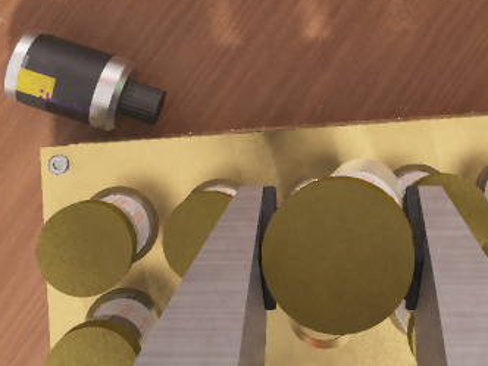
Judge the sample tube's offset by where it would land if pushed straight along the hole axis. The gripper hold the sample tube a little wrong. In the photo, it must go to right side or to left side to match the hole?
Left side
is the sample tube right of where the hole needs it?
yes
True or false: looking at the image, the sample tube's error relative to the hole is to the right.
True
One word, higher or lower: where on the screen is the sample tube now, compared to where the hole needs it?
higher
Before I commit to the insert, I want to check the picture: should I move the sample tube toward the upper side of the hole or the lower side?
Move it toward the lower side in the picture.
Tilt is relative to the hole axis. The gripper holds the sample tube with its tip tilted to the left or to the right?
The tip is tilted to the right.
